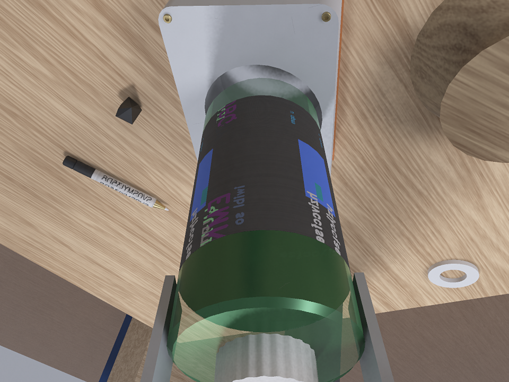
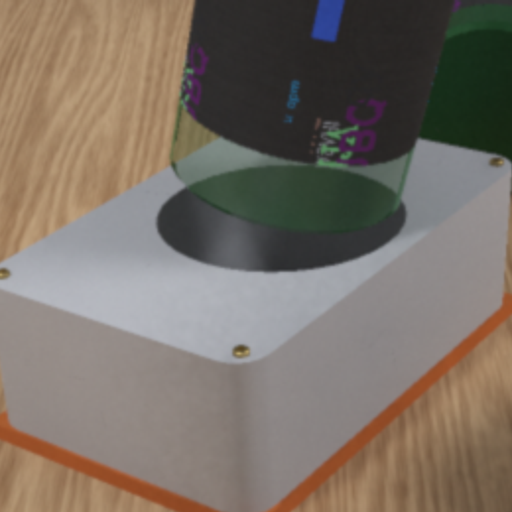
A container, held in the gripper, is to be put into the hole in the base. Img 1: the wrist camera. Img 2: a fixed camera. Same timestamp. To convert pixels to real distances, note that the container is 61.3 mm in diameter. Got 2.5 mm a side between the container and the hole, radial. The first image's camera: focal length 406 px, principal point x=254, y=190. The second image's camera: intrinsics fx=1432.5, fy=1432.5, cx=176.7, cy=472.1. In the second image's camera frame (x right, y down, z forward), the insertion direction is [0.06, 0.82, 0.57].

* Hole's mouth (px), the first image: x=262, y=117
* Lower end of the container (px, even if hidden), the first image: x=261, y=128
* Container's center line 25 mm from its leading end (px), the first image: x=261, y=156
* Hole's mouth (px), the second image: x=280, y=214
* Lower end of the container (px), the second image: x=284, y=180
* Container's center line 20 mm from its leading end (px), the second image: x=299, y=108
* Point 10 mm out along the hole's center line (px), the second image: x=279, y=179
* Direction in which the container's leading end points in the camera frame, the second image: [-0.15, 0.79, 0.59]
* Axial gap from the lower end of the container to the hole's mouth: 9.8 mm
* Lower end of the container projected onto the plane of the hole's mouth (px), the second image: x=284, y=215
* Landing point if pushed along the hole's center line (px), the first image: x=264, y=117
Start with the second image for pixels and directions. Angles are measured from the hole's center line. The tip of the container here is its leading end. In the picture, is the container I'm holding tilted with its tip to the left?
Yes
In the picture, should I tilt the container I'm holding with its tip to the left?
No
